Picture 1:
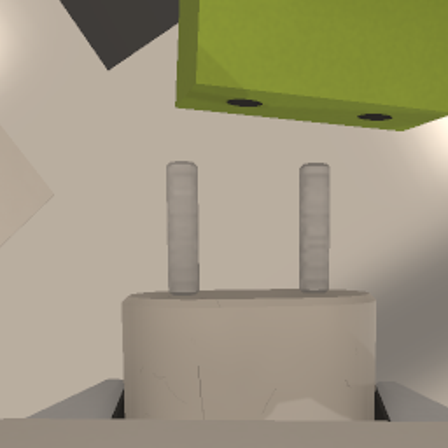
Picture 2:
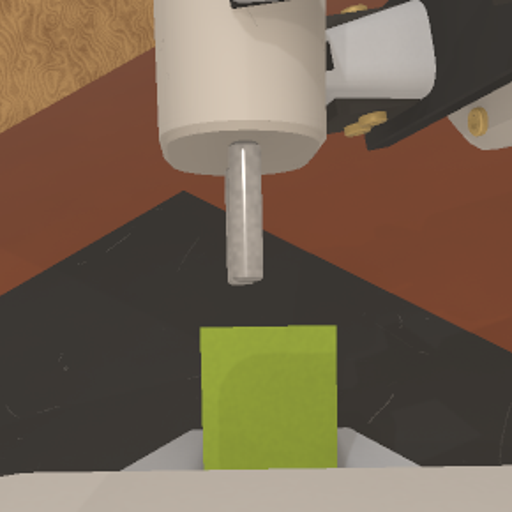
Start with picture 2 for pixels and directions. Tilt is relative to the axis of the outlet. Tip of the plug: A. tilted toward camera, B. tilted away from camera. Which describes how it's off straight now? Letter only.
B
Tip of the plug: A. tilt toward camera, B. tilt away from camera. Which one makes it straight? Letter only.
A
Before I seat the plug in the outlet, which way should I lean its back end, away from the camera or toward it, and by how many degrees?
Away from the camera, by 4 degrees.
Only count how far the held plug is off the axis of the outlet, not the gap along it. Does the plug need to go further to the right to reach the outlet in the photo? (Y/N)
Y
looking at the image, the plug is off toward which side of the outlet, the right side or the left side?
the left side
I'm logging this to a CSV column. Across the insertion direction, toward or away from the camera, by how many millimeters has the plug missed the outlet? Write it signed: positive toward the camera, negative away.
-7.5
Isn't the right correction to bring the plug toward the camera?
Yes
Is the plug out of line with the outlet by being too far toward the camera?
No
